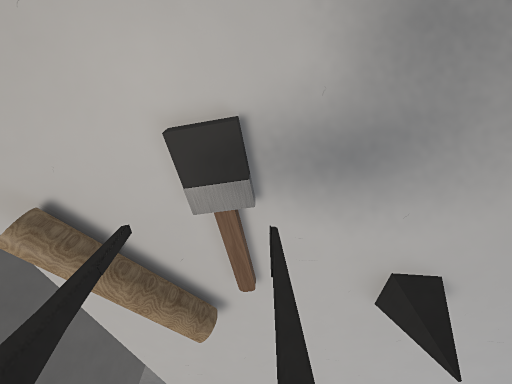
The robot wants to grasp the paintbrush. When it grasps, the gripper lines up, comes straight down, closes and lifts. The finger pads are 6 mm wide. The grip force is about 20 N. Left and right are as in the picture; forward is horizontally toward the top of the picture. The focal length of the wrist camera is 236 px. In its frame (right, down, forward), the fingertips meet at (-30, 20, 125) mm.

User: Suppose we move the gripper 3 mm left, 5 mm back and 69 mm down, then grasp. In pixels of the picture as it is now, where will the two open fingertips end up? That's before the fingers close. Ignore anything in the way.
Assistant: (169, 176) and (263, 176)

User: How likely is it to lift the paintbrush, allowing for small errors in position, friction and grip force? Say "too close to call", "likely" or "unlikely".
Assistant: likely

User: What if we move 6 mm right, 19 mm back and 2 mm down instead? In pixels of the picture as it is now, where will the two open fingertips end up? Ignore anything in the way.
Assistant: (151, 251) and (278, 253)

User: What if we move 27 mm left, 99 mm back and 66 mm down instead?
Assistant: (162, 261) and (237, 262)

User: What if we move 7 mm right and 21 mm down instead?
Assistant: (158, 206) and (279, 206)
